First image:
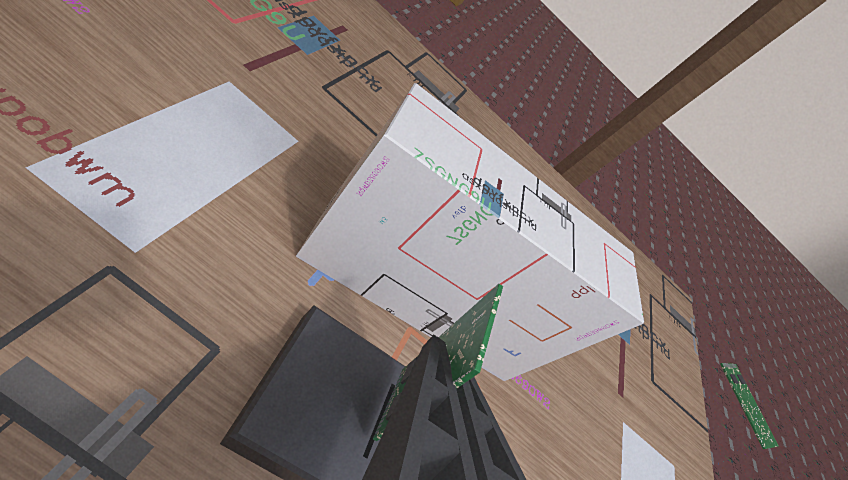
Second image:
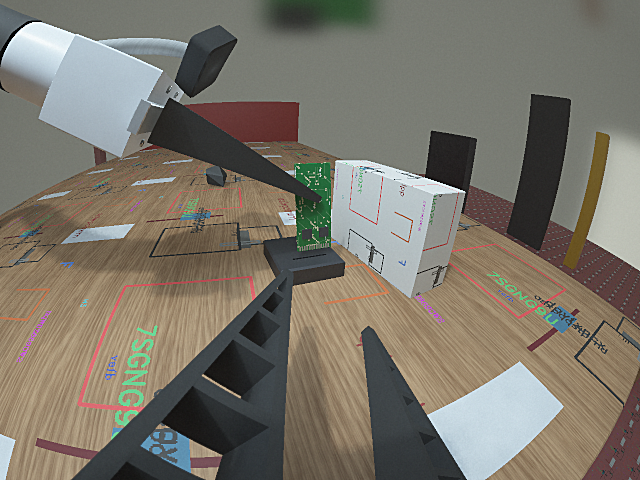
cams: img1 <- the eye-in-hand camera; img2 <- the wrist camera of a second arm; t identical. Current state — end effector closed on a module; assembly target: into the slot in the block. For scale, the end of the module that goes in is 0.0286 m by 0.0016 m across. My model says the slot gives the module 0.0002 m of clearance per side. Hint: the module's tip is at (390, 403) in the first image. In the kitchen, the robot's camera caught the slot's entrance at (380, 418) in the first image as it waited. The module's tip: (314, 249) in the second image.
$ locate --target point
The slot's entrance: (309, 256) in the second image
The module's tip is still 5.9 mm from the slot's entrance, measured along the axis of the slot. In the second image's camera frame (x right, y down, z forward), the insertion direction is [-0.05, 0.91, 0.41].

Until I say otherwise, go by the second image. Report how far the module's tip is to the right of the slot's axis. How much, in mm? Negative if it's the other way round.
4
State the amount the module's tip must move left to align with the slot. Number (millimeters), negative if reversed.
4
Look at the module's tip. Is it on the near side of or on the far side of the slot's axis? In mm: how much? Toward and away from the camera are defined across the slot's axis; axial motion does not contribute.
3 mm to the far side
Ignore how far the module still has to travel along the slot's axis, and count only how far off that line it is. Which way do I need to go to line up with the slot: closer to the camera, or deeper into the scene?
Closer to the camera.
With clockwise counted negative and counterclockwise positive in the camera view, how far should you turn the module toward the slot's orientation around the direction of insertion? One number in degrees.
+2°
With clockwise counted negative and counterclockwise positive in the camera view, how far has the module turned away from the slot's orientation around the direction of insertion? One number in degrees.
-2°
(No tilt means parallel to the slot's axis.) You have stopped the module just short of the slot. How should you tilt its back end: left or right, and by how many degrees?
Right, 4°
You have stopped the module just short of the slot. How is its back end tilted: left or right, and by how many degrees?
Left, 4°
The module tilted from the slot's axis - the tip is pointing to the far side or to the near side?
near side
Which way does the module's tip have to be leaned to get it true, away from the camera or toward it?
Away
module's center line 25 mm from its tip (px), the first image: (418, 380)
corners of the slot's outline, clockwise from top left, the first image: (391, 383), (395, 385), (367, 459), (362, 456)
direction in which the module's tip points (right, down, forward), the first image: [-0.43, 0.57, 0.70]
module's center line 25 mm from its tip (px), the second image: (313, 218)
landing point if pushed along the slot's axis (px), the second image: (314, 255)
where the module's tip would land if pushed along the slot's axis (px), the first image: (382, 406)
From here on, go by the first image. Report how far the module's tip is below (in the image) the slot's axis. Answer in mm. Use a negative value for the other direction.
-3
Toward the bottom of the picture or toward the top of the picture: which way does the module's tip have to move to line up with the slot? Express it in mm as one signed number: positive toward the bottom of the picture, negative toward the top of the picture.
3
